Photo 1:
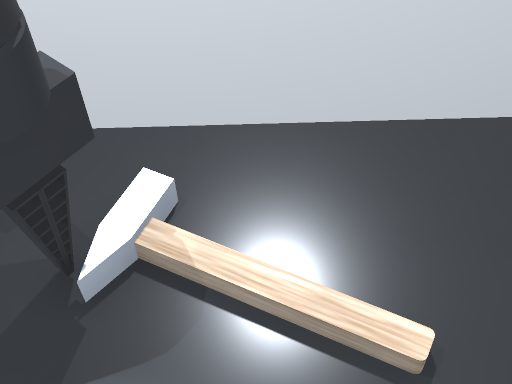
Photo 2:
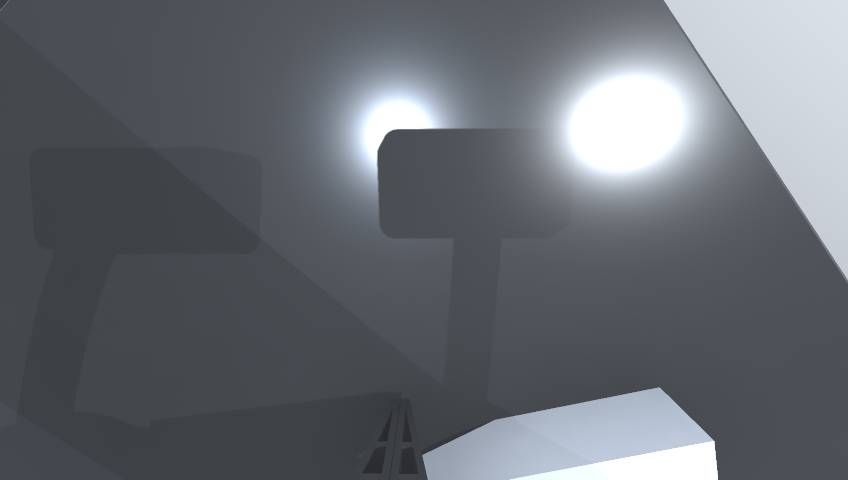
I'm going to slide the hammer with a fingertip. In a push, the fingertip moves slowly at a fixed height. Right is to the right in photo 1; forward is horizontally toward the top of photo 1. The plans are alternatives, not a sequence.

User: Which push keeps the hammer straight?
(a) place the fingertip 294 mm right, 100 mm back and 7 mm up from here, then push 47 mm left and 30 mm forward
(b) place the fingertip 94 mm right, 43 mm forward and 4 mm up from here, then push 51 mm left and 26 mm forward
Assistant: (a)
